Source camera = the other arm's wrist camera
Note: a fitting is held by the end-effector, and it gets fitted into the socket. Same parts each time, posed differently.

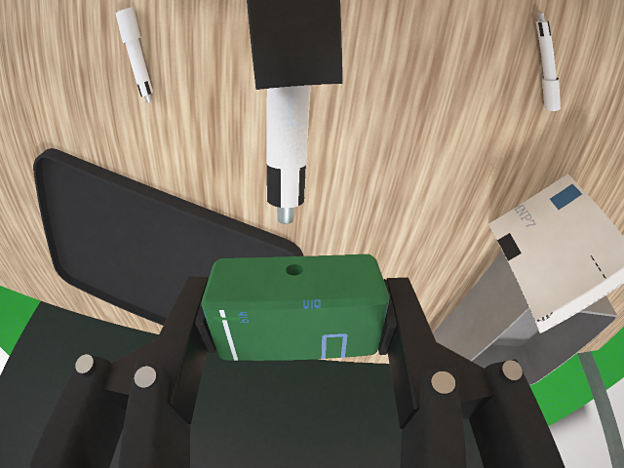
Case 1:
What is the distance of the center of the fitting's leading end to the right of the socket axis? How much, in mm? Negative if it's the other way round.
-1.4

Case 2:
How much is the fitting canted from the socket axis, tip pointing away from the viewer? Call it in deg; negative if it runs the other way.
0

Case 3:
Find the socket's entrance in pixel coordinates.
[294, 269]

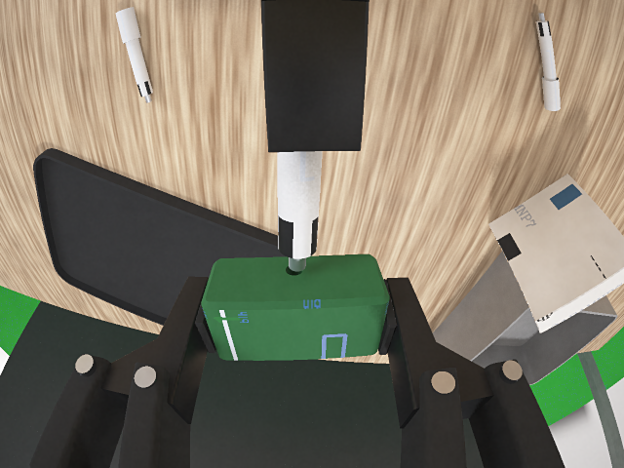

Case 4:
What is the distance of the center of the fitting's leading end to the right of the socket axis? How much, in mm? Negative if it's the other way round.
0.6

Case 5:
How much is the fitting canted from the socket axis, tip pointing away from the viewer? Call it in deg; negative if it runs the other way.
0

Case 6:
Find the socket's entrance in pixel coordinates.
[294, 269]

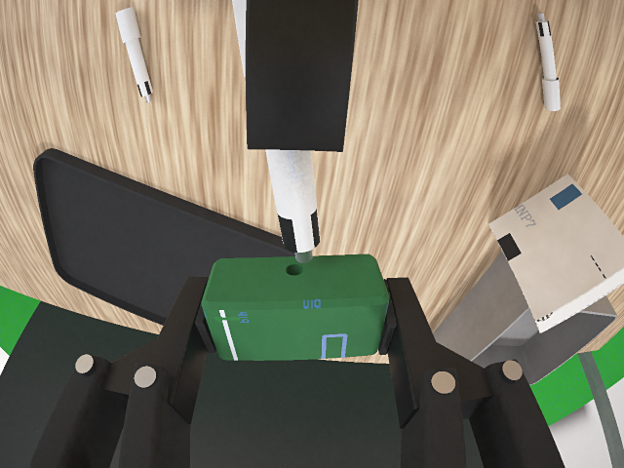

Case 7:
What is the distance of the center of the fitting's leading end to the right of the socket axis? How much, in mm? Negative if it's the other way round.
2.2

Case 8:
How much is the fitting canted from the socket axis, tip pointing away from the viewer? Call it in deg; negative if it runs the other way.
5

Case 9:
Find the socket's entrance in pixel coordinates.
[294, 269]

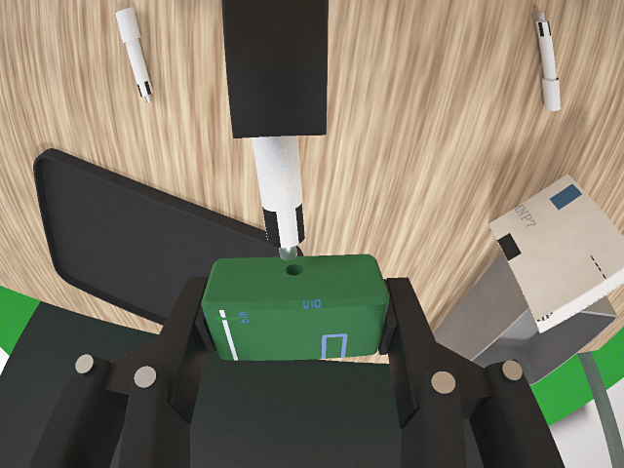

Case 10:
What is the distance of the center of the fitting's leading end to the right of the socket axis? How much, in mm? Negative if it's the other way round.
-1.1

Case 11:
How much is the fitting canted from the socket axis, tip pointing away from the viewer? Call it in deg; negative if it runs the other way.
1

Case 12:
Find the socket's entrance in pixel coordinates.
[294, 269]

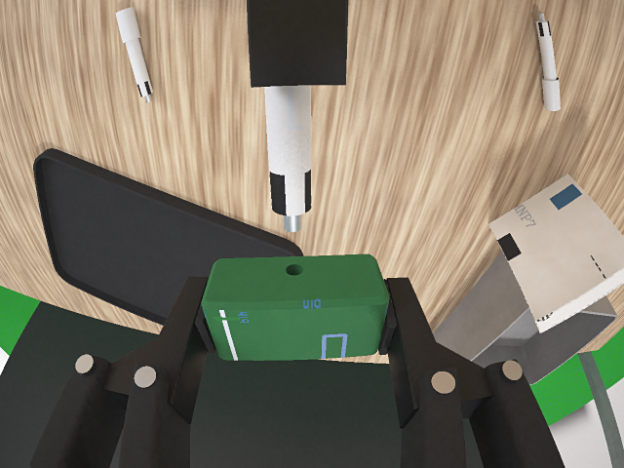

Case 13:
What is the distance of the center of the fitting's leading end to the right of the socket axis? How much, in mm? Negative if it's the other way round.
0.0

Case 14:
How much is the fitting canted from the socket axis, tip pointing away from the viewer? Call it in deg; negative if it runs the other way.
0

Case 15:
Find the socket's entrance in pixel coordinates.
[294, 269]

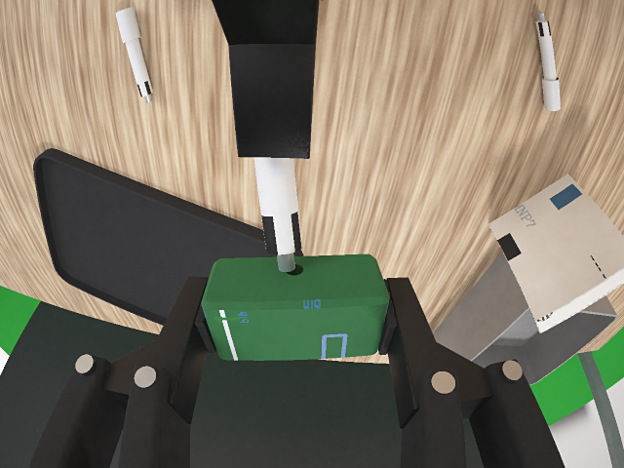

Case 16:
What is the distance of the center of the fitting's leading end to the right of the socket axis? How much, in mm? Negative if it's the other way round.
-1.6

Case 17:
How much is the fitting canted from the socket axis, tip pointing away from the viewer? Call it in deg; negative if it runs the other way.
-15

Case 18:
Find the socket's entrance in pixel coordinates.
[294, 269]

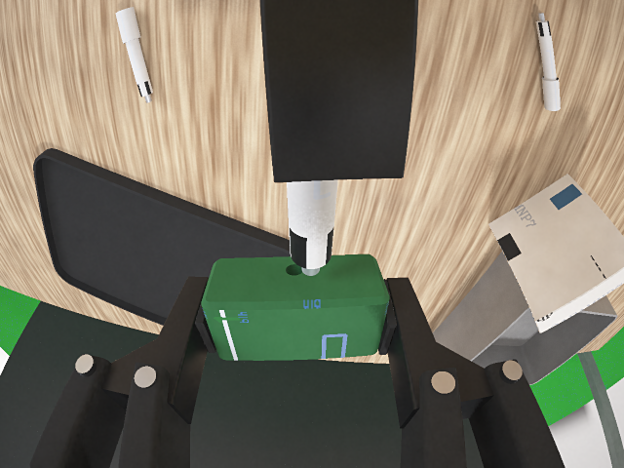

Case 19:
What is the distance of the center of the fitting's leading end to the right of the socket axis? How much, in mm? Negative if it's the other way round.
3.3

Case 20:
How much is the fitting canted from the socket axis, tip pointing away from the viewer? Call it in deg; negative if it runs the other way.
13

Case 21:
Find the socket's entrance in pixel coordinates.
[294, 269]

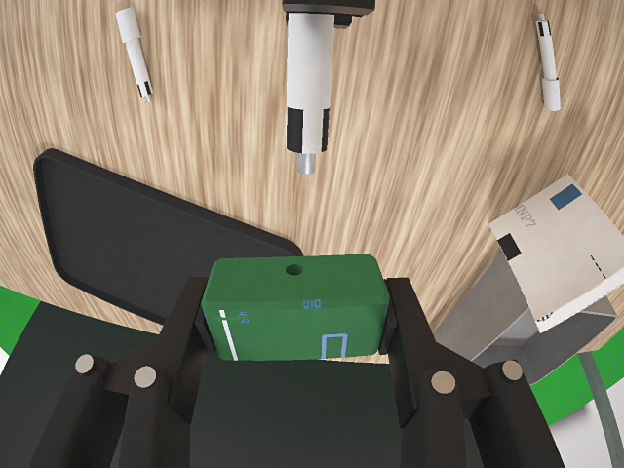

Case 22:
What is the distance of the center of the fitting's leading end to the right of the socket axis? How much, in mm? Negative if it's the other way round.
2.9

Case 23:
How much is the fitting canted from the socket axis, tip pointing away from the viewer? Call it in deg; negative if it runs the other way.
1

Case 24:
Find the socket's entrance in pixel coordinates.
[294, 269]
